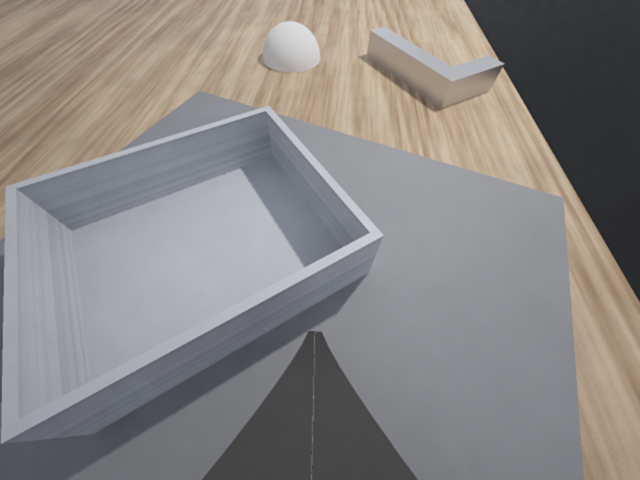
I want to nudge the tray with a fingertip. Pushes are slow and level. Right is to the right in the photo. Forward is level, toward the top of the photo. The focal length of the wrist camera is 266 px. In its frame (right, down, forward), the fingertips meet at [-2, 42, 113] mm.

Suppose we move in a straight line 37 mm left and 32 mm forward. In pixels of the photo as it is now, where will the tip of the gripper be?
[239, 269]

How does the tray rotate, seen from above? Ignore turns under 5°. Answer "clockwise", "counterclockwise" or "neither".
neither
